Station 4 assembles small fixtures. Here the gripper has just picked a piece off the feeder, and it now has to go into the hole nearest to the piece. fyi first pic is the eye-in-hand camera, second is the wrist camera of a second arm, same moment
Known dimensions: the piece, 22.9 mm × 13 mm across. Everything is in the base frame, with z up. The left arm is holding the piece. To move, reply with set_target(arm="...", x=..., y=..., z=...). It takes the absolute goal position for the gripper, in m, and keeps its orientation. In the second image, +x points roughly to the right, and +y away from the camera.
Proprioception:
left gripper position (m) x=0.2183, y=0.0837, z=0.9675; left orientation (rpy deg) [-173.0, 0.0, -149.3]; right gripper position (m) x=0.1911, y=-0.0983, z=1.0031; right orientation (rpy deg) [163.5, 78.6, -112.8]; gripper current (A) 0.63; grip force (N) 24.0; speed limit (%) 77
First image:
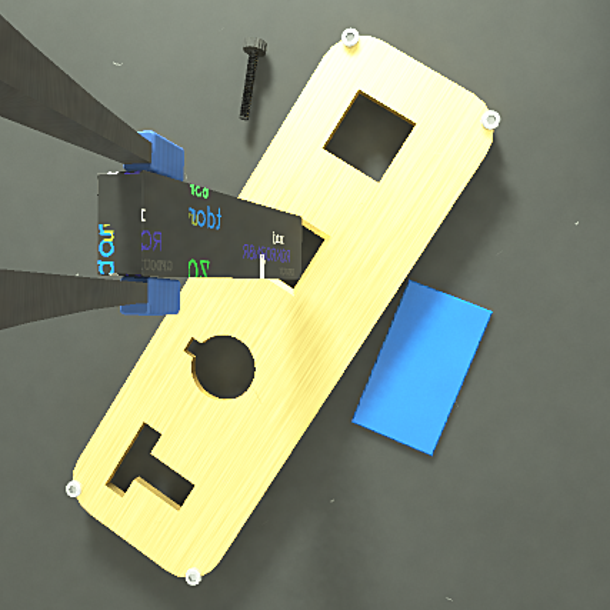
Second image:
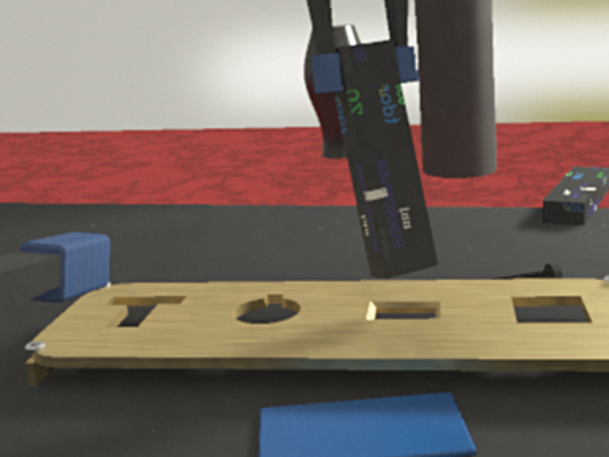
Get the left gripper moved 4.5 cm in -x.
set_target(arm="left", x=0.1733, y=0.0837, z=0.9675)
